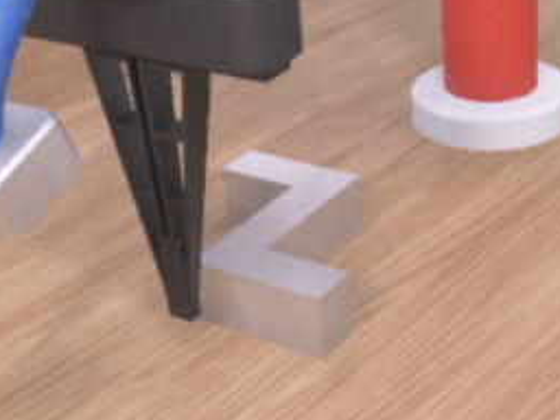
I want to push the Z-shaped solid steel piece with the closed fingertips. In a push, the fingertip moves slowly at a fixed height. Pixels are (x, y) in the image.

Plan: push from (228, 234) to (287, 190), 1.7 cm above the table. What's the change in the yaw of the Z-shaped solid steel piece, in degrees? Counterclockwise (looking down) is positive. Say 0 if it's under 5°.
-7
